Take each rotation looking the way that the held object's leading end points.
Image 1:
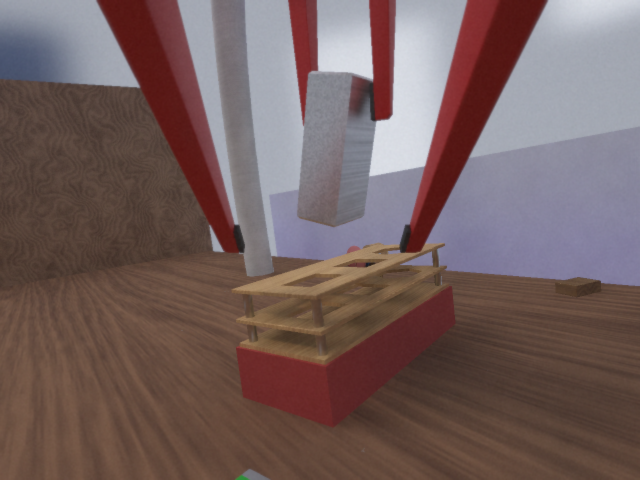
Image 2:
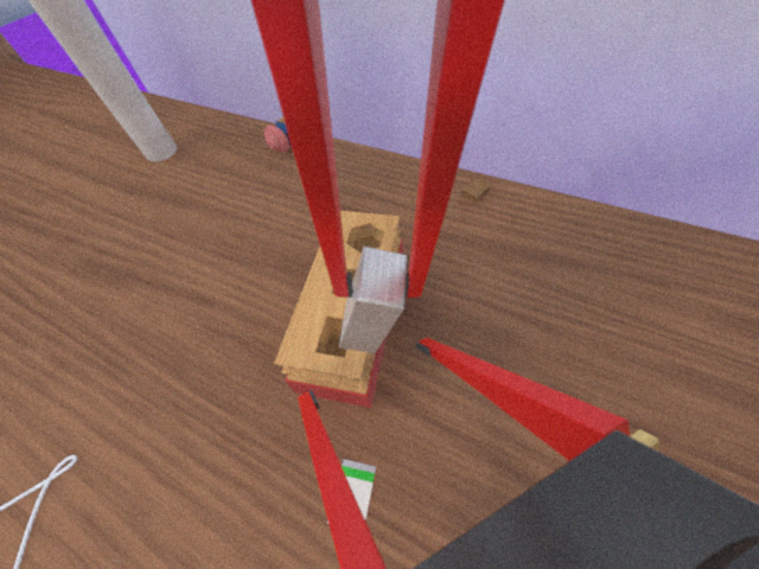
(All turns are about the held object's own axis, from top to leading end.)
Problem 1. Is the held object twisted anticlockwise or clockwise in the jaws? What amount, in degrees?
Clockwise, 5 degrees
